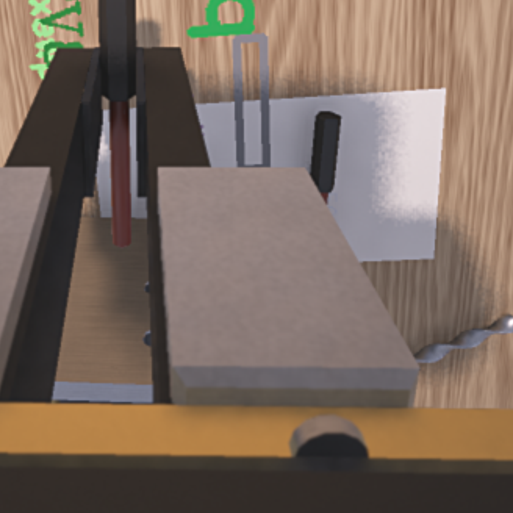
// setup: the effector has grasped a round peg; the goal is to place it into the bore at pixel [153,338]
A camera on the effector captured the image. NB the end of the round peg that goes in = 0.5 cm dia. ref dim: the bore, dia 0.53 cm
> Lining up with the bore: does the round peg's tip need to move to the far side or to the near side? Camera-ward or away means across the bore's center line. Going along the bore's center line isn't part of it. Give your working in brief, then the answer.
Tip at (122, 243), bore at (153, 338)
Gap along the axis ≈ 26.3 mm
Pushed straight in, it lands at (123, 327)
Its miss has a component of 11.2 px to the far side
Scale that way ≈ 2.79 px/mm
Offset = 11.2 / 2.79 = 4.0 mm
Answer: Near side
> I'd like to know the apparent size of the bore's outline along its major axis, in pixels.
20 px
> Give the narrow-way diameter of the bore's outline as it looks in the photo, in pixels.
15 px
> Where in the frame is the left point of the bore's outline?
(143, 338)
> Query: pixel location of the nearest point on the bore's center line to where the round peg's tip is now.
(153, 253)
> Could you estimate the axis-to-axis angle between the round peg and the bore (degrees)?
0°
